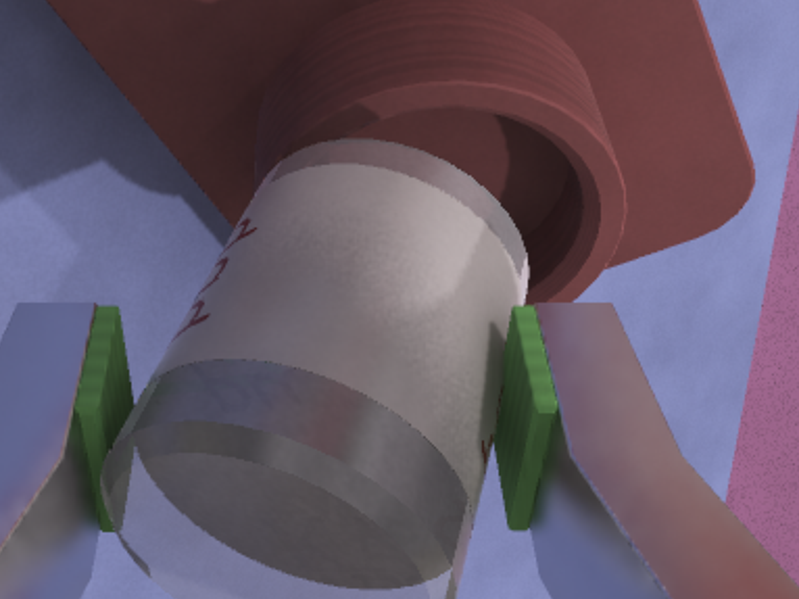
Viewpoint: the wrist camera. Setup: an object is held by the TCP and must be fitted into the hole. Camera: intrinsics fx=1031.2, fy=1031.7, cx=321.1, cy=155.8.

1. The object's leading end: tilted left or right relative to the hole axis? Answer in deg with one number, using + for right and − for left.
18
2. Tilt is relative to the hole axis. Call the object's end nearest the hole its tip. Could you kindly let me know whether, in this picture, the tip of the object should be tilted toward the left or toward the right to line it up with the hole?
The tip should be tilted toward the left.
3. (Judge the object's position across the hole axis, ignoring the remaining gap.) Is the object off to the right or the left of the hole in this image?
The left
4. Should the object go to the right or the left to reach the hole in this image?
The right
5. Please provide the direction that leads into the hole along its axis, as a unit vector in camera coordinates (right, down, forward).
[-0.01, -0.65, 0.76]
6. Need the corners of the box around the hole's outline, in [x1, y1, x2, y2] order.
[292, 118, 586, 328]
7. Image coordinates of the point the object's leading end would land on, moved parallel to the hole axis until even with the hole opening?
(385, 207)
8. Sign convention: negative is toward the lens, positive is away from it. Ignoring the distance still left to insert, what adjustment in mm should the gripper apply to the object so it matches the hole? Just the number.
6.0
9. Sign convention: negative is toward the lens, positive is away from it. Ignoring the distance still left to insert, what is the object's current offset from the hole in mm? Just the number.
-6.0
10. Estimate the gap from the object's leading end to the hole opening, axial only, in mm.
7.1
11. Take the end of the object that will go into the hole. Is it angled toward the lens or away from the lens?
Away from the lens
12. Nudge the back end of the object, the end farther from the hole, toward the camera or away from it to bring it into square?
Away from it
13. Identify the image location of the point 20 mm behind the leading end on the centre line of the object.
(345, 355)
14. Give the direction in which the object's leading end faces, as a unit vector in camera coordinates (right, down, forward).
[0.31, -0.59, 0.74]
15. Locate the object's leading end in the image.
(388, 244)
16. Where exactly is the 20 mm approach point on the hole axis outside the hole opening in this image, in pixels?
(453, 344)
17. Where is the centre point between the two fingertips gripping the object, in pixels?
(315, 367)
